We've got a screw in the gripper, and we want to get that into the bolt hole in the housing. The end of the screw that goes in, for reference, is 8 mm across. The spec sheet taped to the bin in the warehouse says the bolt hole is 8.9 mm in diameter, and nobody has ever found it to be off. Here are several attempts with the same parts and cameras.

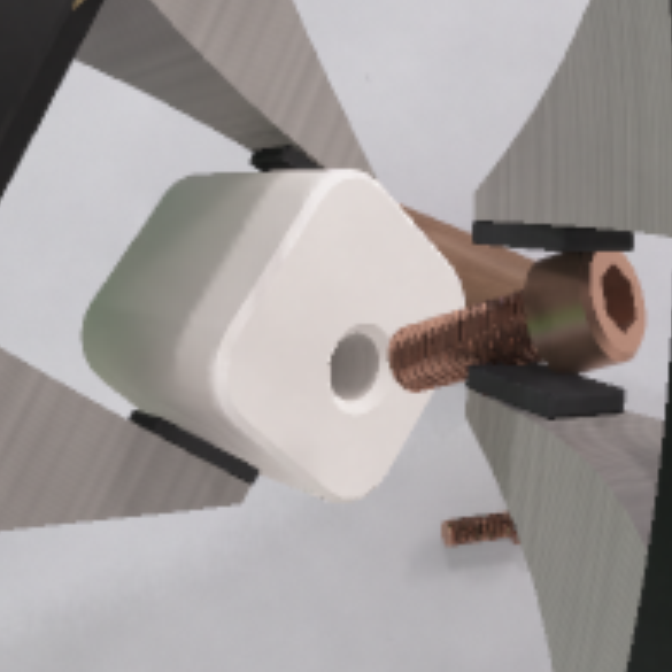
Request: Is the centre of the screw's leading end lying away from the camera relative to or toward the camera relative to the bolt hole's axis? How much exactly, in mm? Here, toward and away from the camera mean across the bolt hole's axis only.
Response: toward, 4 mm
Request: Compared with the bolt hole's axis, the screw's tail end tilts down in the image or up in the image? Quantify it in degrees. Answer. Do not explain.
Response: up, 19°

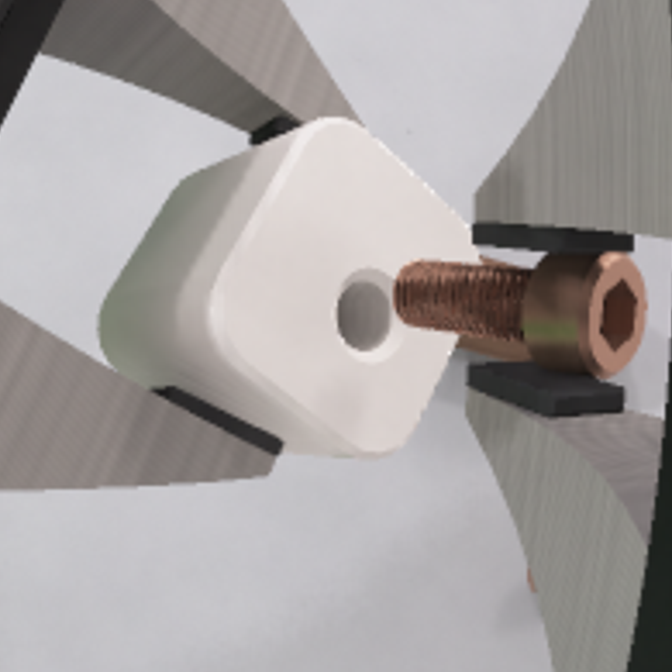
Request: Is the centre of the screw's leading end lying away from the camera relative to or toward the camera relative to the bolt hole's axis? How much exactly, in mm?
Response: 0 mm
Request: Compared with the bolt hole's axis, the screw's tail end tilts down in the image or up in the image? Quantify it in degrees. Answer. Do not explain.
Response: down, 10°

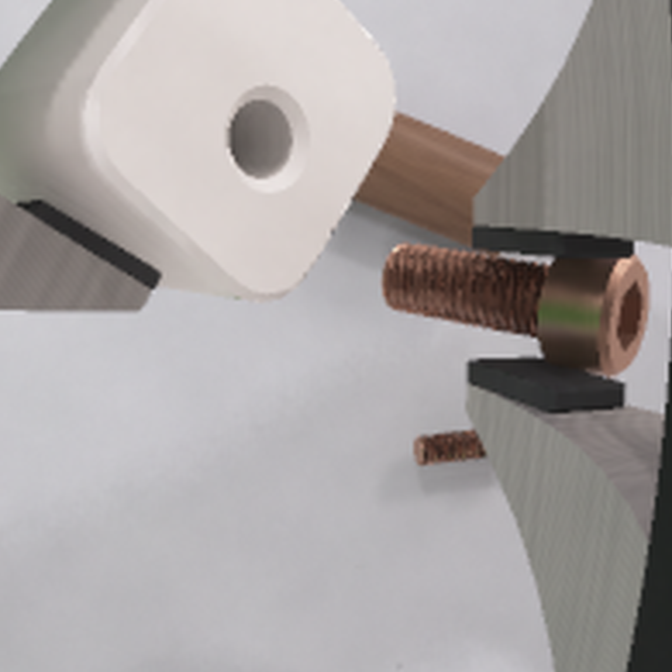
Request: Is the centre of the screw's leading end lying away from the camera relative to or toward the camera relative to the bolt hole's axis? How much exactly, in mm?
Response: away, 16 mm
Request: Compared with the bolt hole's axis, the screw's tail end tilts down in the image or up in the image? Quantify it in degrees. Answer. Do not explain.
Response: down, 4°
